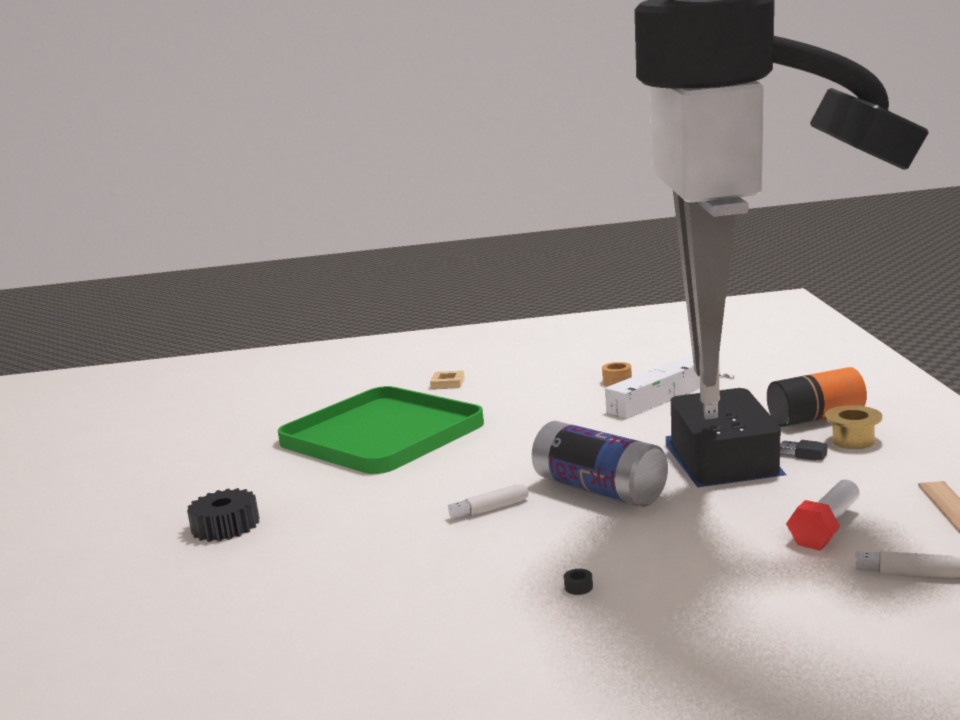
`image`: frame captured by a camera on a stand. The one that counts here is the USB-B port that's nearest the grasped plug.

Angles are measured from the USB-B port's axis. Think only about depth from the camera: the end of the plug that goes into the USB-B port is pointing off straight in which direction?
Away from the camera
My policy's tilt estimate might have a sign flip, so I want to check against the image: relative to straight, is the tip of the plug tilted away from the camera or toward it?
The tip is tilted away from the camera.
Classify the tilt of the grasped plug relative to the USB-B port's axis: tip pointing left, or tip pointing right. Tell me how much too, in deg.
right, 1 degree
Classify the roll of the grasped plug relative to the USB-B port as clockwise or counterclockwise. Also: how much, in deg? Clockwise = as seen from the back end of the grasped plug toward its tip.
Unclear from this view: somewhere between 20 degrees clockwise and 16 degrees counterclockwise. I'd look again from closer, or from another side.
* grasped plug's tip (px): [710, 415]
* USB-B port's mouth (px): [715, 428]
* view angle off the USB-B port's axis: 63 degrees
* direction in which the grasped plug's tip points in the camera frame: [0.12, 0.87, 0.49]
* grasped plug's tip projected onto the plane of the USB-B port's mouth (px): [710, 428]
